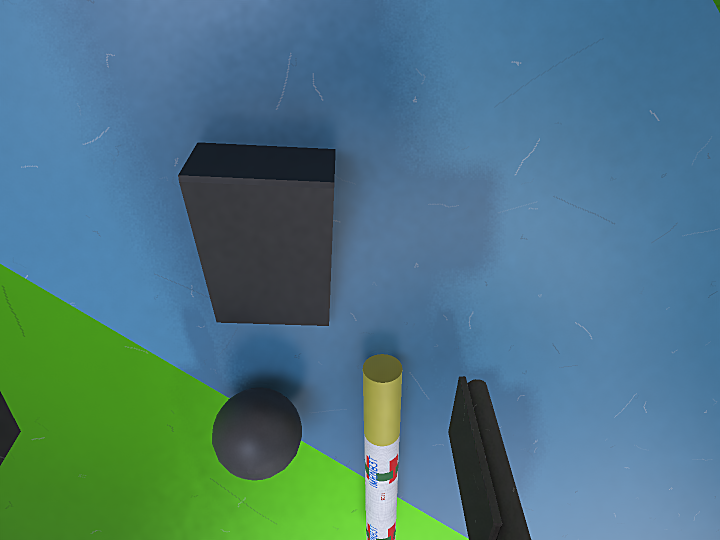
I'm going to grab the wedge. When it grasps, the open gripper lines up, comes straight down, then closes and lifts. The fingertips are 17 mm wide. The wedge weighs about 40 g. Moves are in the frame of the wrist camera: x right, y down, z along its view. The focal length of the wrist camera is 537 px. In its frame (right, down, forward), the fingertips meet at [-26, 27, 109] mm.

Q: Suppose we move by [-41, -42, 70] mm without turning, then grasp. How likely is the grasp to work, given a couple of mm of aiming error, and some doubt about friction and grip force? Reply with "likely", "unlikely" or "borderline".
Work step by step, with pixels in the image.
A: Open fingertips: [22, 225] and [295, 229]
Their height above the table: 8 mm
Way in: a finger hits the wedge at [294, 225].
Answer: unlikely
